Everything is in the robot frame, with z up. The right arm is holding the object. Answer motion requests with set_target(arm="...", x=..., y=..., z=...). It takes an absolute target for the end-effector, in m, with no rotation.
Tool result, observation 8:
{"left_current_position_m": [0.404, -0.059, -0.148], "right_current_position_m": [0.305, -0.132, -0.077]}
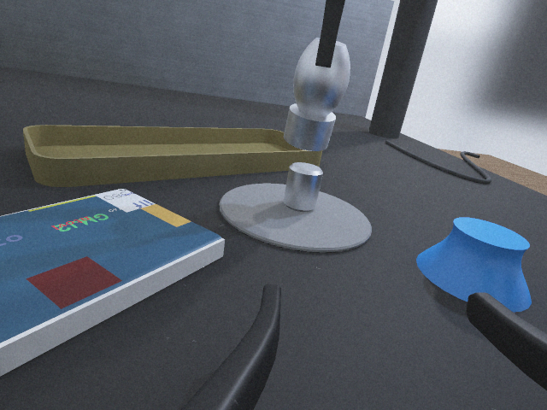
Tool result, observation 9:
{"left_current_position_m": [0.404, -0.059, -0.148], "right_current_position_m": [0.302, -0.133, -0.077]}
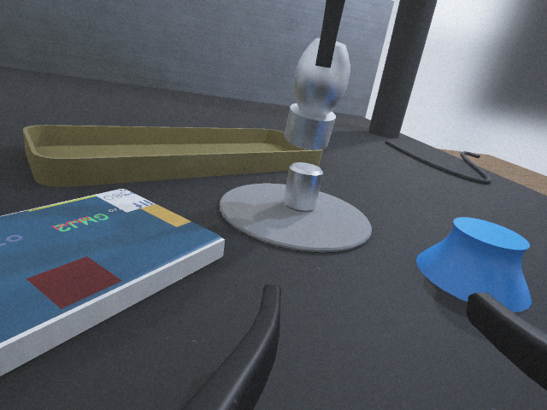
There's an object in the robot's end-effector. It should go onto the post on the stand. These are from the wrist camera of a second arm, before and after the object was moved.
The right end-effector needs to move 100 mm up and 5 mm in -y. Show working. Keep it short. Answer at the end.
Now at [0.302, -0.133, -0.077]
Move by [0.000, -0.005, 0.100]
x: 0.302 + 0.000 = 0.302
y: -0.133 - 0.005 = -0.138
z: -0.077 + 0.100 = 0.023
So: set_target(arm="right", x=0.302, y=-0.138, z=0.023)
